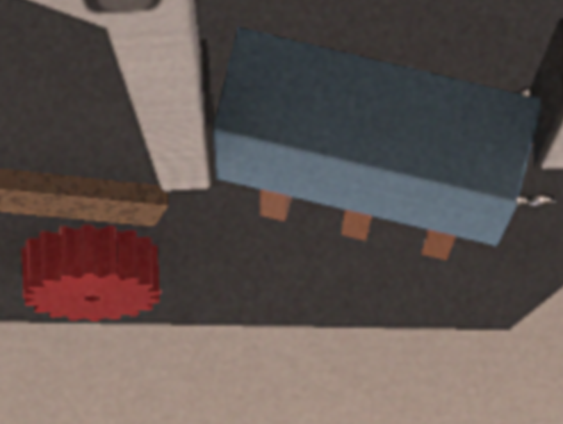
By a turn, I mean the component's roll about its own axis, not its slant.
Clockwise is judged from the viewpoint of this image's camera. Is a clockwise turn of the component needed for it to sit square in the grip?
no
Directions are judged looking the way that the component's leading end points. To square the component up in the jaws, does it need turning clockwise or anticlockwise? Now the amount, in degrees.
16.9 degrees anticlockwise
